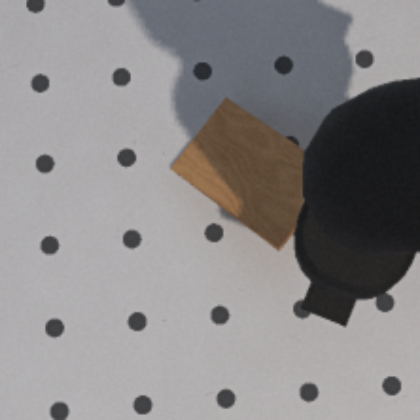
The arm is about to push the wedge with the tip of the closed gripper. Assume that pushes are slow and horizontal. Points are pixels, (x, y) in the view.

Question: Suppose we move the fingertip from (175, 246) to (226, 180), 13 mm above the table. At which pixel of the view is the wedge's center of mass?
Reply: (267, 183)

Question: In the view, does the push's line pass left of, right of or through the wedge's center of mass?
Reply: Left of it

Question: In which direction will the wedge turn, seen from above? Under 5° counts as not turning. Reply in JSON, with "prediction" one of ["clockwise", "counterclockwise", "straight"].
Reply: {"prediction": "clockwise"}
